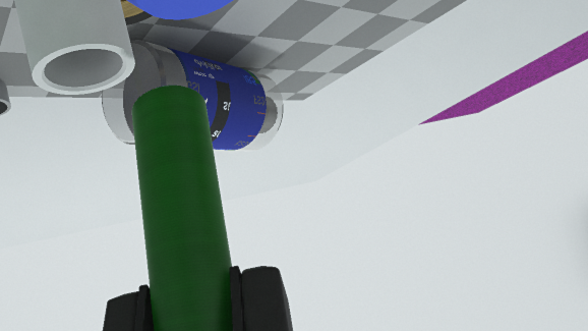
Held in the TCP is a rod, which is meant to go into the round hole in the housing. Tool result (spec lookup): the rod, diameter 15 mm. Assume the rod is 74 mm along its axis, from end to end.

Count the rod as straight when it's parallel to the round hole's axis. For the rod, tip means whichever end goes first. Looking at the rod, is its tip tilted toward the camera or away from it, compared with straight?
away

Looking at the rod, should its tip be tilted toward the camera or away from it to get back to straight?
toward

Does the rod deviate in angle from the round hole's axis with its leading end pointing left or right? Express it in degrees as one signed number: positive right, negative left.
6
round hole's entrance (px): (85, 71)
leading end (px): (168, 107)
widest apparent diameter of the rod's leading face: 67 px
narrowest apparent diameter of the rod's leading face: 42 px
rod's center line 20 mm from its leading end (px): (180, 197)

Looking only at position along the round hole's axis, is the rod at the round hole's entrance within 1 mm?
no
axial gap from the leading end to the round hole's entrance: 10.8 mm
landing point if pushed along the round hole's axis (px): (156, 56)
